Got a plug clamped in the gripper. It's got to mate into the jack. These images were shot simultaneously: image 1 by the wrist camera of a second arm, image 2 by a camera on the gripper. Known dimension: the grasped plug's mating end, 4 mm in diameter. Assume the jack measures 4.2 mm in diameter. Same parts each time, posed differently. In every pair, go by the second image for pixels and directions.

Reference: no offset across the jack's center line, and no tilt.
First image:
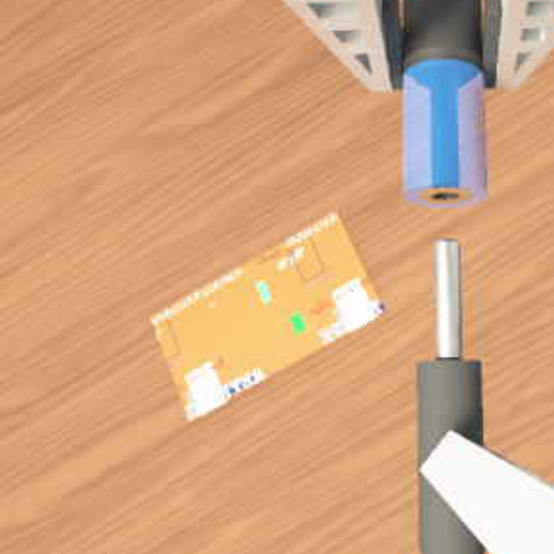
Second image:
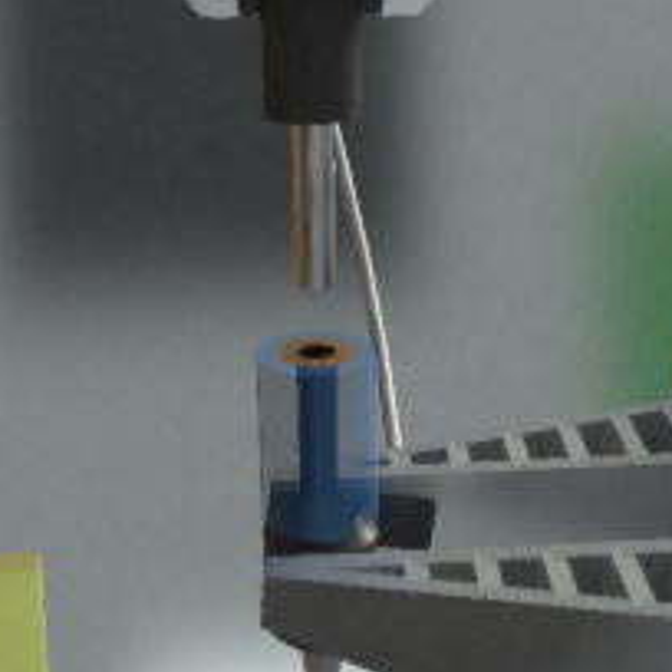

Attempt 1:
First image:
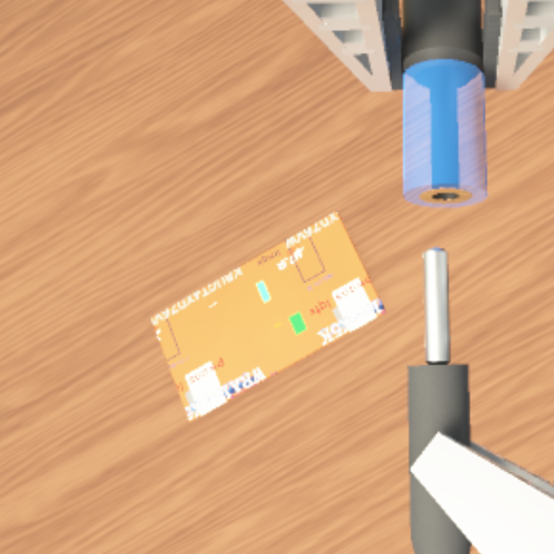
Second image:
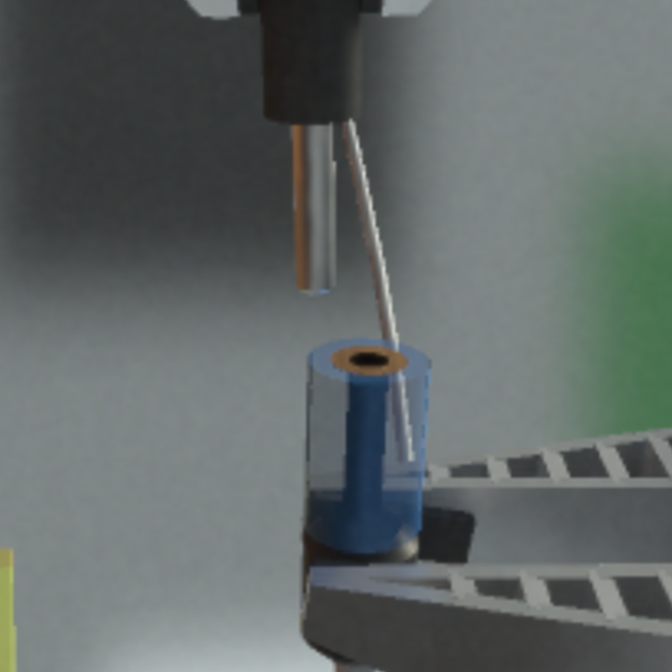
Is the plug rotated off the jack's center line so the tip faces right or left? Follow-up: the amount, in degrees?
3 degrees right
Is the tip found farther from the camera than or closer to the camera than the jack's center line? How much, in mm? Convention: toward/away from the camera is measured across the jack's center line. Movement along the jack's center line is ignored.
2 mm farther
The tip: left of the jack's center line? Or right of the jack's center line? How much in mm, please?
6 mm left

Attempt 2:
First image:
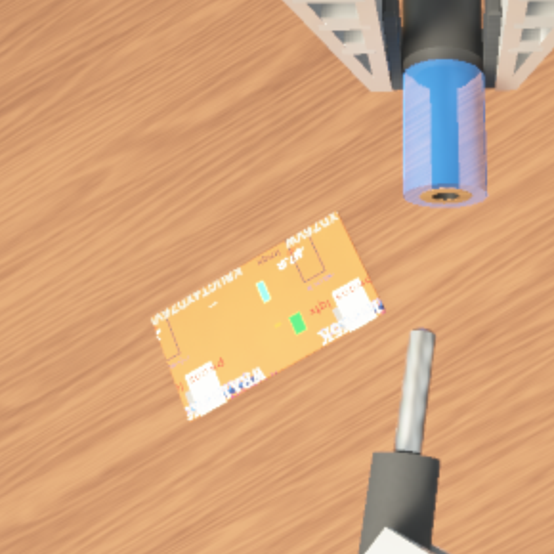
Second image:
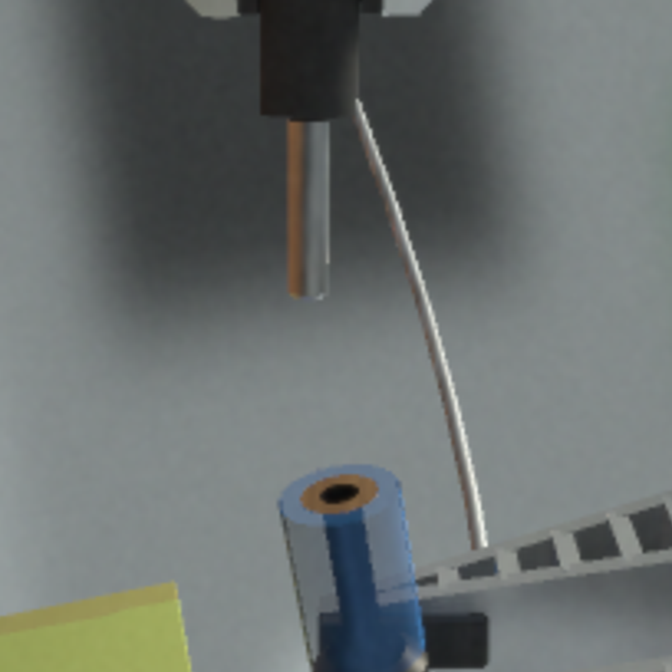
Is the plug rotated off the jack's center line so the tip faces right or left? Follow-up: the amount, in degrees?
10 degrees left
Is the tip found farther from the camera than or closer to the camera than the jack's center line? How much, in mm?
4 mm farther

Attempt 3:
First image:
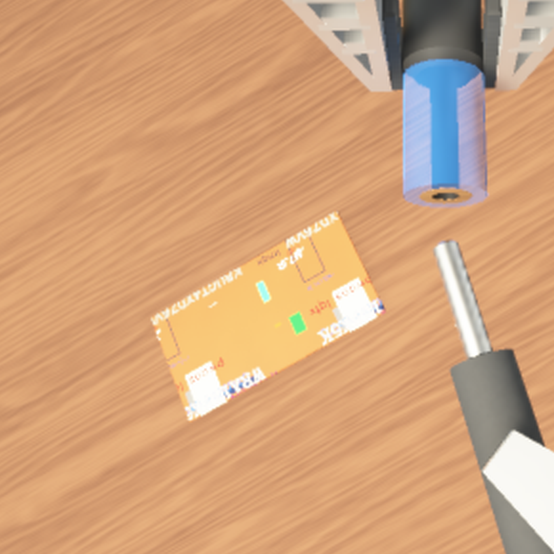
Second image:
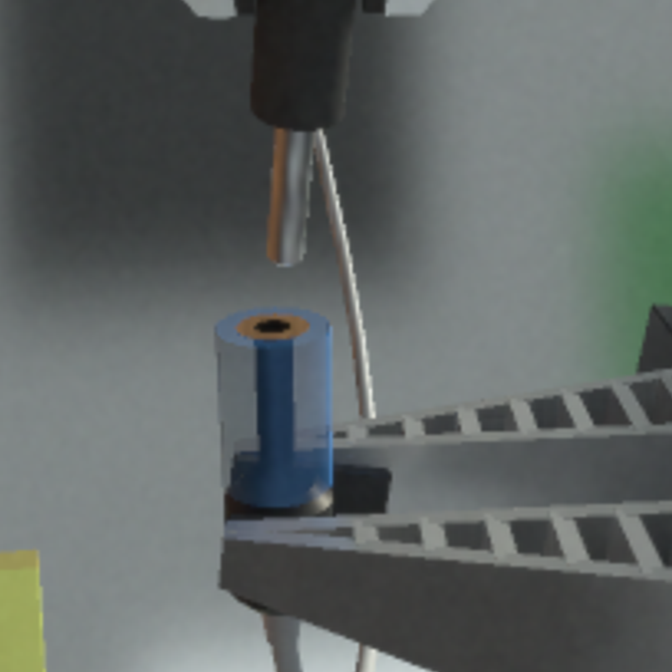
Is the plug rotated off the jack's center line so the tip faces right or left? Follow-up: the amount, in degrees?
5 degrees left
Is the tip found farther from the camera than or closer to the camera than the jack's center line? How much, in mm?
0 mm
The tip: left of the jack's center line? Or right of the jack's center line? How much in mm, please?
2 mm right
